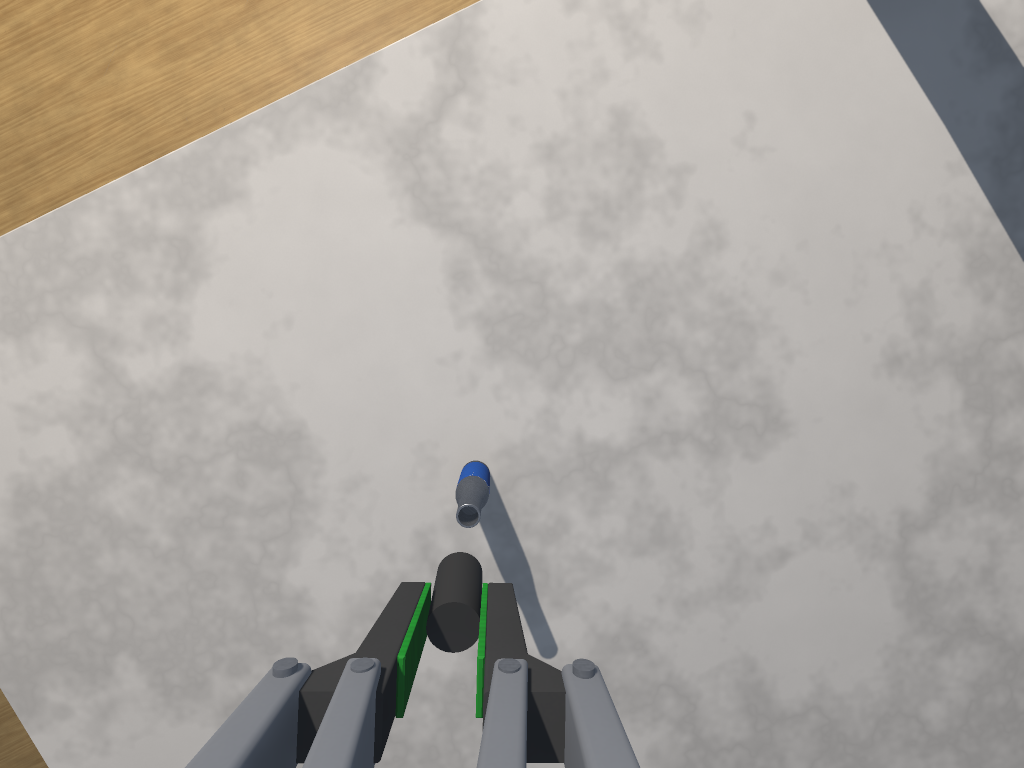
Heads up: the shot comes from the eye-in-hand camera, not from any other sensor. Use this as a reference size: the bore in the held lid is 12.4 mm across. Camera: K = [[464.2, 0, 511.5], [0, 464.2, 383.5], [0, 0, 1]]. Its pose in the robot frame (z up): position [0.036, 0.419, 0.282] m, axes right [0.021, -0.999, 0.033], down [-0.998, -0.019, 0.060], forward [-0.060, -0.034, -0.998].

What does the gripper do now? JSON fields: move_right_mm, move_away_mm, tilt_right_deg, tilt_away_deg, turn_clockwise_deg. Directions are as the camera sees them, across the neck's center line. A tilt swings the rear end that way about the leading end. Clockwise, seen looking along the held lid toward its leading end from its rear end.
{"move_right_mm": -0.6, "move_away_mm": -2.9, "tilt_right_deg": -2, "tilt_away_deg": -4, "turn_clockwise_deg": 0}
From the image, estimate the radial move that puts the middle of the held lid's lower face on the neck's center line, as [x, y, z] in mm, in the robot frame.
[2.9, 0.1, 0.0]
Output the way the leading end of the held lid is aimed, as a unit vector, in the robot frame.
[0.07, 0.02, -1.00]
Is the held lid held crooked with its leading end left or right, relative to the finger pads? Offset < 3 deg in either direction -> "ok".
ok
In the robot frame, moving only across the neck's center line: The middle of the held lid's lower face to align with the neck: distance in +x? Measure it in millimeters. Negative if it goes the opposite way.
2.9
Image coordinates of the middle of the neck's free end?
x=468, y=516
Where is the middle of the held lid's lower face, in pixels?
x=459, y=572
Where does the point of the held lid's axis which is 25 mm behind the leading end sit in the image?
x=454, y=617
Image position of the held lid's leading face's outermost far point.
x=456, y=593
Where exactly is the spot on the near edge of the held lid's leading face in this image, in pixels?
x=463, y=551
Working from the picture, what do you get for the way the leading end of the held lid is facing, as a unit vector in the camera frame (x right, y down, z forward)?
[-0.05, -0.13, 0.99]
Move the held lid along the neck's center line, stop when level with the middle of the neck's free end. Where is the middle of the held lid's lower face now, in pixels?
x=468, y=522
